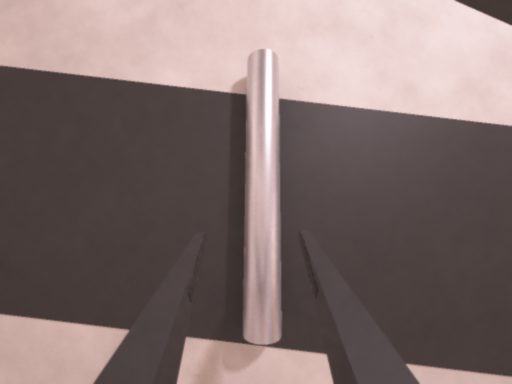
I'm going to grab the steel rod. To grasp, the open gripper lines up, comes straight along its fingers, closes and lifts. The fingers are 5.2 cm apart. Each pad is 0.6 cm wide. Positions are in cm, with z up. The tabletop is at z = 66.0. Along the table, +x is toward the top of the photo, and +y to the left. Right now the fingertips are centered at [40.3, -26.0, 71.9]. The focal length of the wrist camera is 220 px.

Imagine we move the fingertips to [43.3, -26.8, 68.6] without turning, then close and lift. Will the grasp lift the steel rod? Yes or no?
No

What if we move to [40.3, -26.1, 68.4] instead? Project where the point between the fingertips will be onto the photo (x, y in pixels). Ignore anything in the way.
[255, 233]
